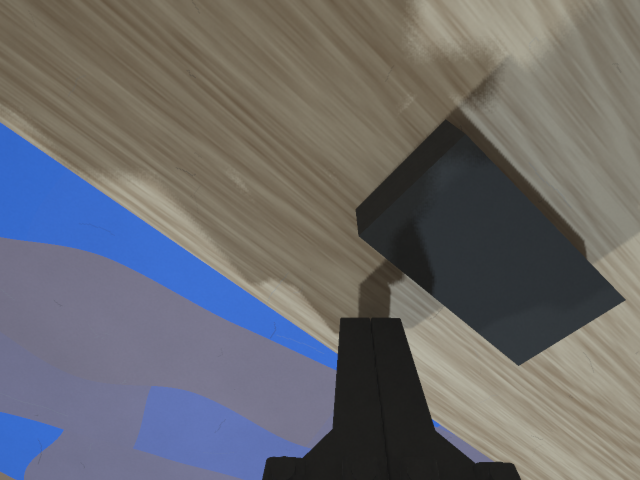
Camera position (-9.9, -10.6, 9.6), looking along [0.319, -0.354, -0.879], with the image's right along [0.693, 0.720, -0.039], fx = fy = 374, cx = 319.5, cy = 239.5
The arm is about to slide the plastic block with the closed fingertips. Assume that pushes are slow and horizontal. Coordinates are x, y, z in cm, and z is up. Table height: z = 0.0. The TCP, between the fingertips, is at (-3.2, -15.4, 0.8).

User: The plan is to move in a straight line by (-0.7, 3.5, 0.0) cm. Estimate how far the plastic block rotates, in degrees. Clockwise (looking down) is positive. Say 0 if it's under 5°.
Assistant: 17

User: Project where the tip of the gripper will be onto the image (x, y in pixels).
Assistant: (451, 261)
